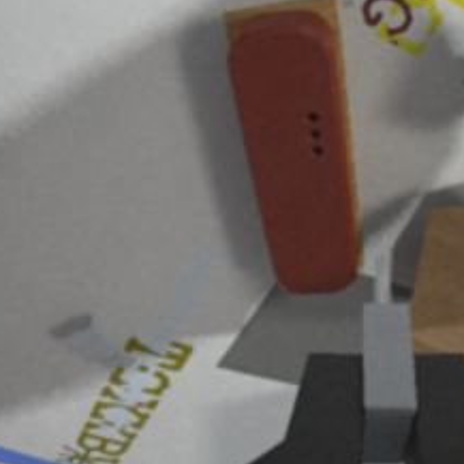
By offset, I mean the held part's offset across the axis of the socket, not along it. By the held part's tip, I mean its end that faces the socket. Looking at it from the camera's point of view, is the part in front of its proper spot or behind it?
front
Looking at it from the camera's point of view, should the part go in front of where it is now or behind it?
behind
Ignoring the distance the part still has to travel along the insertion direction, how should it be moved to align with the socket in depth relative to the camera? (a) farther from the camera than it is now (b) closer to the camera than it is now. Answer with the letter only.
a
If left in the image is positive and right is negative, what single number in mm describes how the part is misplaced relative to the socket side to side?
-13 mm
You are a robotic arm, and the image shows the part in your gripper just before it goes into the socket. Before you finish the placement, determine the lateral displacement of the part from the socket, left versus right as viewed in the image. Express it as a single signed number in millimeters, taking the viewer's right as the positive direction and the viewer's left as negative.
+13 mm
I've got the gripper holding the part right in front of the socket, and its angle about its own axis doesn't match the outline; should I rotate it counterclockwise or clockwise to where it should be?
Rotate it 6° counterclockwise.
